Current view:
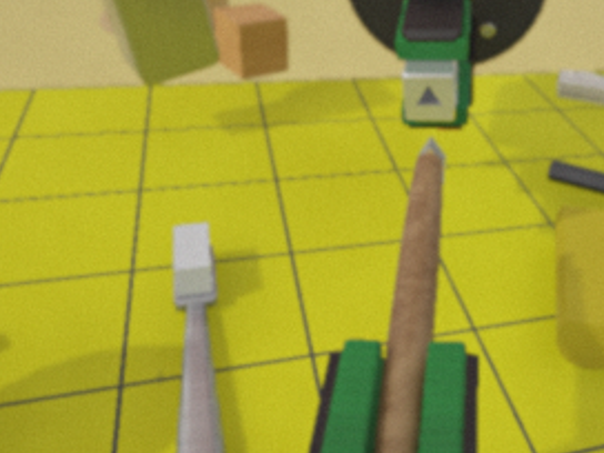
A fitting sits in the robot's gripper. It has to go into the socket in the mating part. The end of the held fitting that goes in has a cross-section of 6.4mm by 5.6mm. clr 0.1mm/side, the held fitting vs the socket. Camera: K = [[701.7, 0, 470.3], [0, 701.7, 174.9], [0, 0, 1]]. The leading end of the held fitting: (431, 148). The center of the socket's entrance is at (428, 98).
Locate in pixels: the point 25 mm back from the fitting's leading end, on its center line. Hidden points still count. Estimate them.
(423, 223)
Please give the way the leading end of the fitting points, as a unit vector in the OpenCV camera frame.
[0.02, -0.63, 0.78]
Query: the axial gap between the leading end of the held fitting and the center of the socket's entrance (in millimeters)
20
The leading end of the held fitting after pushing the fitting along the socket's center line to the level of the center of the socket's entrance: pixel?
(436, 100)
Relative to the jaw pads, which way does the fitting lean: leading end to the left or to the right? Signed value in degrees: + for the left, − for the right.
0
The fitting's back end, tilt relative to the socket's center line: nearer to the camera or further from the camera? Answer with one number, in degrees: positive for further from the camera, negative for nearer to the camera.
0
